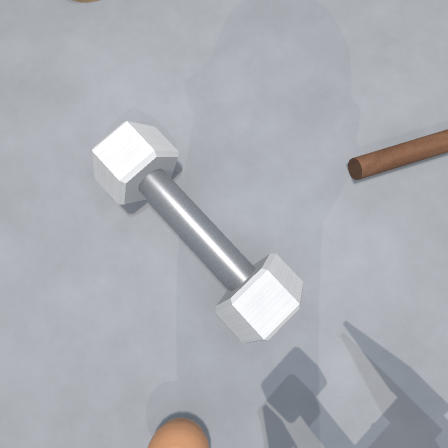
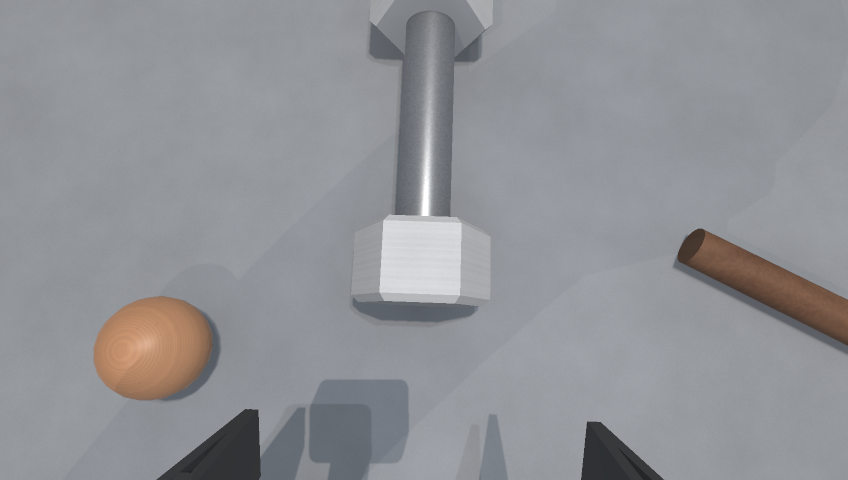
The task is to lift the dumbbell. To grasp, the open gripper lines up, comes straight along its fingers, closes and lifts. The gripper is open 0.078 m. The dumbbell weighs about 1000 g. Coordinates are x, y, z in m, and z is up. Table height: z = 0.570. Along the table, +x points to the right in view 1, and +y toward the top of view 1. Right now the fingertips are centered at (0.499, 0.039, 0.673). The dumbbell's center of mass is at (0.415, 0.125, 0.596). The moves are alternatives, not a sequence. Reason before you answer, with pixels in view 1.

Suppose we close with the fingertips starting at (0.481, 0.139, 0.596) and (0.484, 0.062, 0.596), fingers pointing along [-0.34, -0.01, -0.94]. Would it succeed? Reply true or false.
Open fingertips: (286, 209) and (293, 319)
Their height above the table: 0.026 m
Way in: clear.
The fingers overlap it by 0.021 m from their tips.
They meet a corner or a slope.
That's too steep for friction to hold.
Answer: false

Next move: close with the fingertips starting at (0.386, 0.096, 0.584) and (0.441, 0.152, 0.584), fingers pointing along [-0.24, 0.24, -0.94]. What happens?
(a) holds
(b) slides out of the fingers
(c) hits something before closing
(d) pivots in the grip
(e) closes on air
Open fingertips: (160, 268) and (231, 197)
Their height above the table: 0.014 m
Way in: clear.
The fingers overlap it by 0.028 m from their tips.
Width at the pads: 0.024 m
Once gripped, the pads press on it head-on.
Weight: about 1000 g
Center of mass: (196, 228)
The pads can hold that.
Answer: a

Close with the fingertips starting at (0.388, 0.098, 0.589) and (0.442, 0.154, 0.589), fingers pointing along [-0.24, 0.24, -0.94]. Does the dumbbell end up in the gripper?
Open fingertips: (160, 266) and (233, 193)
Their height above the table: 0.019 m
Way in: clear.
The fingers overlap it by 0.023 m from their tips.
Width at the pads: 0.024 m
Once gripped, the pads press on it head-on.
Weight: about 1000 g
Center of mass: (196, 228)
The pads can hold that.
Answer: Yes
